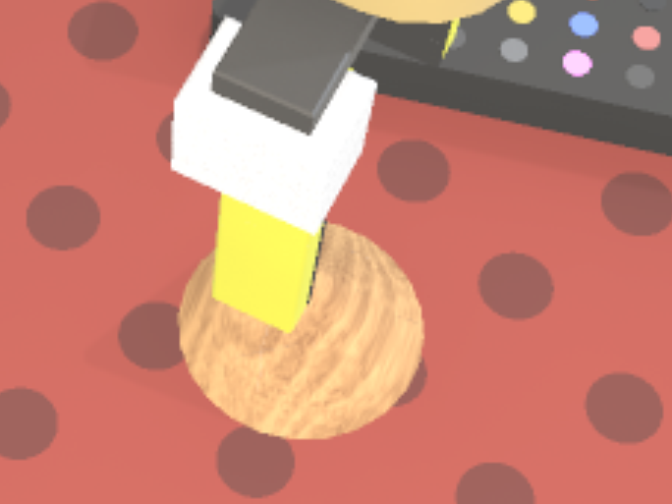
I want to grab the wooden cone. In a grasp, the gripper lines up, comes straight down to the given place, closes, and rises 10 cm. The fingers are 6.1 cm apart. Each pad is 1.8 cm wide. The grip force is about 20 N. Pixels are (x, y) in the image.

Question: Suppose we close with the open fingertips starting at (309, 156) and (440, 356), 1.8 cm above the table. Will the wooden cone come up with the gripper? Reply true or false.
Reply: false
